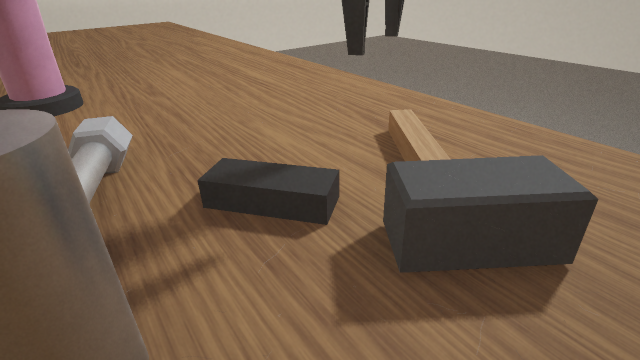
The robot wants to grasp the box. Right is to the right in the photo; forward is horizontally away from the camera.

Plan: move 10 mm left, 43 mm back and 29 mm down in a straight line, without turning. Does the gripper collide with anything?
No.
